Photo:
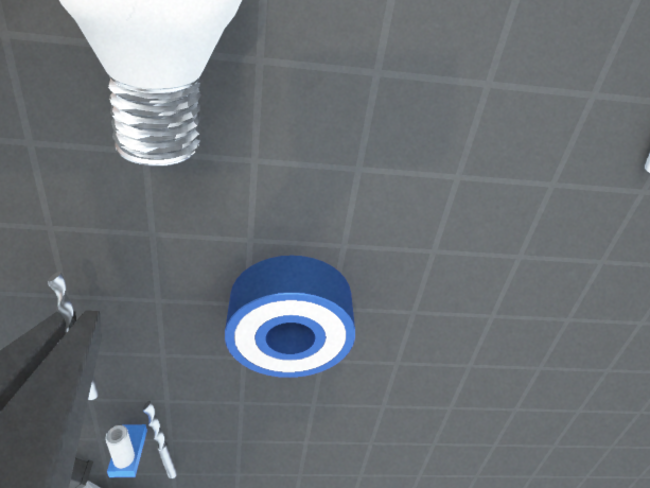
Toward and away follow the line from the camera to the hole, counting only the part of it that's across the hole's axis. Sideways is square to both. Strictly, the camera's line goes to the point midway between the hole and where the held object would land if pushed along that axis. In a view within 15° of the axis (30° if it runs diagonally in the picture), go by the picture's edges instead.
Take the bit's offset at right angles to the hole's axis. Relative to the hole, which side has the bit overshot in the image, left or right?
Left
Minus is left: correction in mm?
2.8 mm
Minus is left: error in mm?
-2.8 mm
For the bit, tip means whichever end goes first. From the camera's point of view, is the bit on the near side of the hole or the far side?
The near side.
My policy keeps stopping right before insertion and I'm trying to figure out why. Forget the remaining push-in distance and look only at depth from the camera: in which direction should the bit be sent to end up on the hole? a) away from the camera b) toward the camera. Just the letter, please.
a
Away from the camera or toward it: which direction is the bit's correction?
Away from the camera.
